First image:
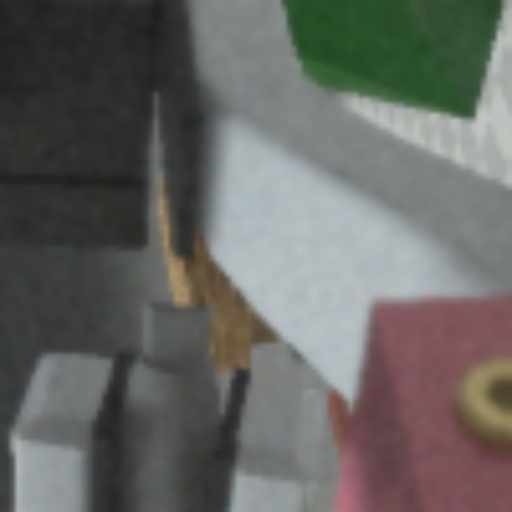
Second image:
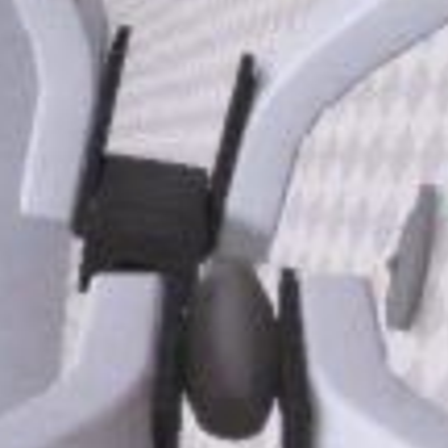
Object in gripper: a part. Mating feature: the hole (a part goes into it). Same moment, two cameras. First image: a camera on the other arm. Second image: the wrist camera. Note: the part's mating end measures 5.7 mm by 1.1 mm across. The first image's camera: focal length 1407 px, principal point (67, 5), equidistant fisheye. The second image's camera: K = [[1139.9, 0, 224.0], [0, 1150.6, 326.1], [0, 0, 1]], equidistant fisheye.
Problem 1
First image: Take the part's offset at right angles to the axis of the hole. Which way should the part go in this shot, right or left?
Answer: It should go left.

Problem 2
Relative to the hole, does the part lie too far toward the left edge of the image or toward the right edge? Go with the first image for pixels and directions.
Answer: It lies too far toward the right edge.

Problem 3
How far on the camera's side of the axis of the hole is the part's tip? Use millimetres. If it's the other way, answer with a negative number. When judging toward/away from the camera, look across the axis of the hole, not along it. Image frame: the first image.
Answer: 5

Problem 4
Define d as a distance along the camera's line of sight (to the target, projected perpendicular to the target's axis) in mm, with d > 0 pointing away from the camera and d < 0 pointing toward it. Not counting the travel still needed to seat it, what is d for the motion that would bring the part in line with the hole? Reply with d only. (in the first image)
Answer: 5

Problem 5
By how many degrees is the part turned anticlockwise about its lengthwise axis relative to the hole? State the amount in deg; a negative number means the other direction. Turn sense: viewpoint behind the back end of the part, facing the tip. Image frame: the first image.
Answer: 0
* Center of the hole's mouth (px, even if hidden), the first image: (67, 219)
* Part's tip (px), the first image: (178, 307)
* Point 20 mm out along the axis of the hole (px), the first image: (67, 390)
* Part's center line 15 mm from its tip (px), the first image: (170, 433)
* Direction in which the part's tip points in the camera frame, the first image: [0.00, -0.88, -0.47]
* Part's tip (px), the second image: (231, 260)
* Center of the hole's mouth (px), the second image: (139, 269)
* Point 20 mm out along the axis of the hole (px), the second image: (124, 362)
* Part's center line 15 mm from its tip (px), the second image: (231, 330)
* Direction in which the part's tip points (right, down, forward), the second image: [0.01, -0.49, 0.87]
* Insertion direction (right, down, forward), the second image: [0.01, -0.49, 0.87]
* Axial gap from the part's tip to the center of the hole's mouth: 5 mm
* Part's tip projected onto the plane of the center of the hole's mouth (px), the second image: (231, 240)
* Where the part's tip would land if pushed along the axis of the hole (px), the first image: (181, 262)
